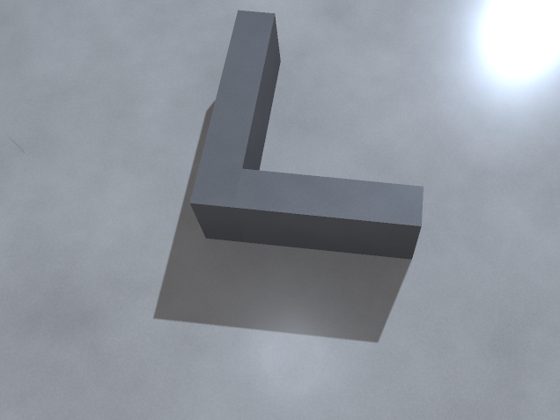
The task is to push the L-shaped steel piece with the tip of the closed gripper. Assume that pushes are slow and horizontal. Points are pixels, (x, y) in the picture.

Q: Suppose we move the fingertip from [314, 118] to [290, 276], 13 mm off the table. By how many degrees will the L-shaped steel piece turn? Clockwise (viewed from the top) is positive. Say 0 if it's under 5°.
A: 22
